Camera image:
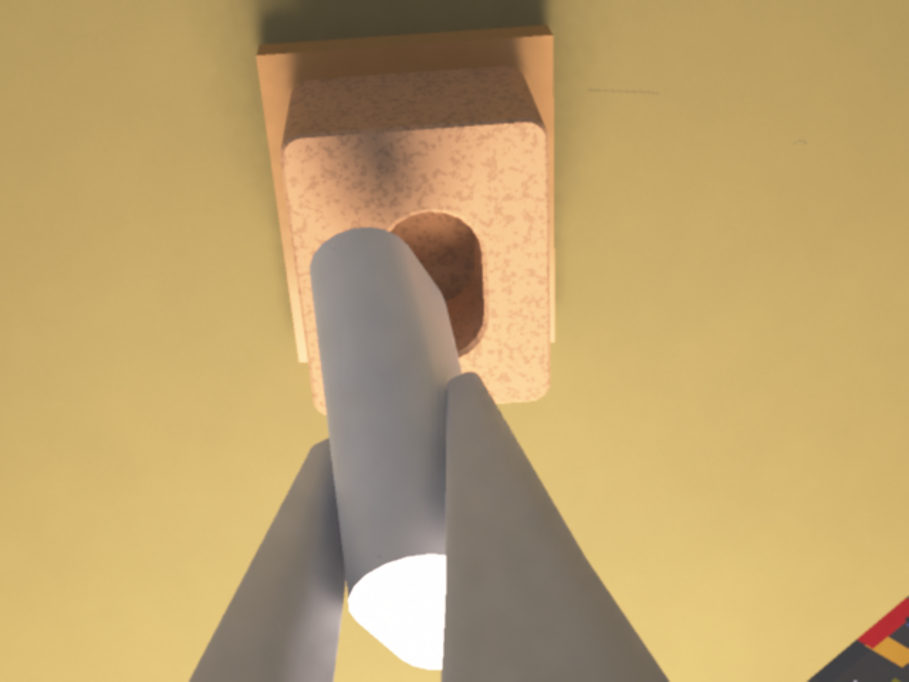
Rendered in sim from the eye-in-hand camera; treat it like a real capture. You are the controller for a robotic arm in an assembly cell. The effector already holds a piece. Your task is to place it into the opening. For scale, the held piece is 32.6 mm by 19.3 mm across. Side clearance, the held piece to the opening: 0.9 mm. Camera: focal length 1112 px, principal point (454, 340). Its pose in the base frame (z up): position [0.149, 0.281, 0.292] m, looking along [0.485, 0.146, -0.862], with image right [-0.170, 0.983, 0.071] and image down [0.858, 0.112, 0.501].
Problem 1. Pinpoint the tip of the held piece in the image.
(379, 291)
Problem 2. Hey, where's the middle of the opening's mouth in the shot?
(433, 289)
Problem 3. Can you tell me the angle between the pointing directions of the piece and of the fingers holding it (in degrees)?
23°
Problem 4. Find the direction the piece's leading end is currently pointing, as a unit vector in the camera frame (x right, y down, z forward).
[-0.17, -0.69, 0.70]
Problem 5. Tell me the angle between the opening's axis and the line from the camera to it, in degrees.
28°
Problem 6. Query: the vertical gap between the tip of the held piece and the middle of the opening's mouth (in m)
0.020 m
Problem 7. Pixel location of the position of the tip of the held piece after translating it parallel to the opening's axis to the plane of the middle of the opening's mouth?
(378, 244)
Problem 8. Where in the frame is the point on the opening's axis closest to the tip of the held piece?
(439, 338)
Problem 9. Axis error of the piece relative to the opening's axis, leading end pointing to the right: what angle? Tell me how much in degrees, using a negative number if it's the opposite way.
-5
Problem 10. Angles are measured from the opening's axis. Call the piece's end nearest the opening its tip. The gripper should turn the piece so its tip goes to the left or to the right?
So the tip goes to the right.
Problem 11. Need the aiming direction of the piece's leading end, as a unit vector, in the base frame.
[-0.23, -0.14, -0.96]
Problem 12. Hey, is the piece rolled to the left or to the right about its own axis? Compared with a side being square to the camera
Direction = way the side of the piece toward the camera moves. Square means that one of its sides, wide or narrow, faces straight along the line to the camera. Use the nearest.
left
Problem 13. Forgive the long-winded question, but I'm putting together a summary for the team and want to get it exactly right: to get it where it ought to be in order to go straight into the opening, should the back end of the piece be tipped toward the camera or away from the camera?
Toward
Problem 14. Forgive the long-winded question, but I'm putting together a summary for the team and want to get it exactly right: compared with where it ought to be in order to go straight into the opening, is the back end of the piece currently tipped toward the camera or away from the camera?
Away
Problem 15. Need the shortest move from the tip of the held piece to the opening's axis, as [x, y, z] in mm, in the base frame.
[8.6, 12.9, 0.0]
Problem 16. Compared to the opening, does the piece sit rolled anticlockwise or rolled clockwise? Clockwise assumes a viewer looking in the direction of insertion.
anticlockwise
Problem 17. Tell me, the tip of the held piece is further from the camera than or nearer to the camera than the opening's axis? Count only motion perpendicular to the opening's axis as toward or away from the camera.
nearer
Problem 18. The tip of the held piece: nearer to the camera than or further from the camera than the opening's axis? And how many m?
nearer, 0.011 m
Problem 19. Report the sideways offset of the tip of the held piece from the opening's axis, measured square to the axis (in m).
0.016 m
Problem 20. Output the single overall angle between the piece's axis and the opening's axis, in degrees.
16°
